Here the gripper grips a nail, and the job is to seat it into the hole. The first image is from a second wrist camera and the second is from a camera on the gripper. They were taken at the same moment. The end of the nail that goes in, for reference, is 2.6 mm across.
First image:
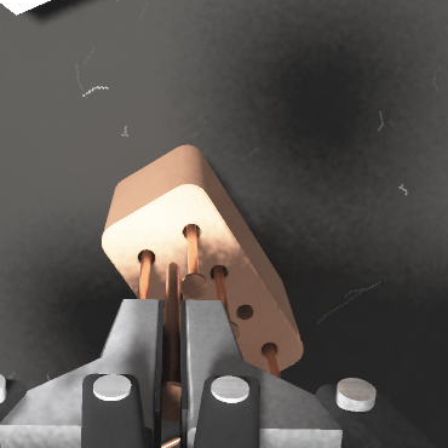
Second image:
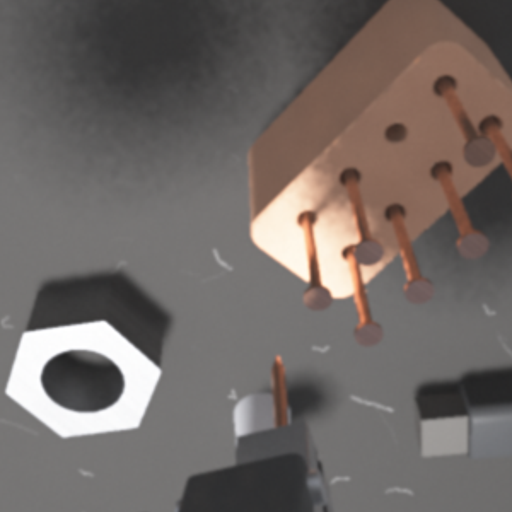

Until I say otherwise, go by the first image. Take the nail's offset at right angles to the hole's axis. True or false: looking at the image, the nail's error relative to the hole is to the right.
False

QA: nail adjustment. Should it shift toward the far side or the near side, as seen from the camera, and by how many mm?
Far side, 36.0 mm
